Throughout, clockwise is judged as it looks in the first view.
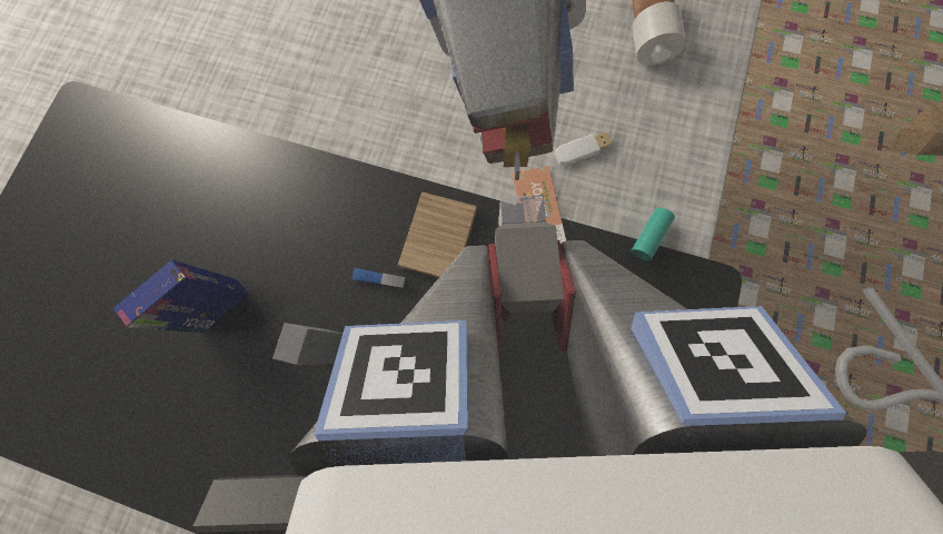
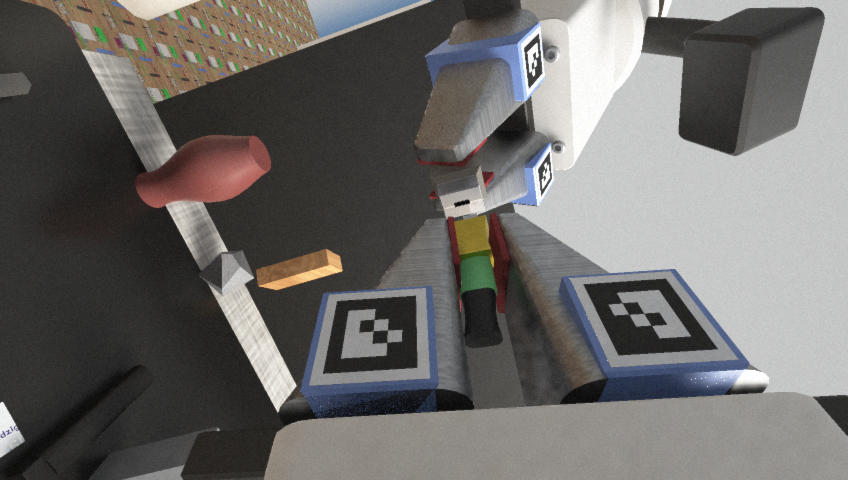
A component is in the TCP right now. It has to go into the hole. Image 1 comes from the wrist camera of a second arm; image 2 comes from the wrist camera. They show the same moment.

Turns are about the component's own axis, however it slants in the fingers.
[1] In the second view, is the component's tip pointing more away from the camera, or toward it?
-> away
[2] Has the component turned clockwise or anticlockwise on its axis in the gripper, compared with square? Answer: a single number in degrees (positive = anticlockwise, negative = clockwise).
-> -12
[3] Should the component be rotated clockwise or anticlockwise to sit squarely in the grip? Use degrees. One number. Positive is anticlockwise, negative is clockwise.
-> 12
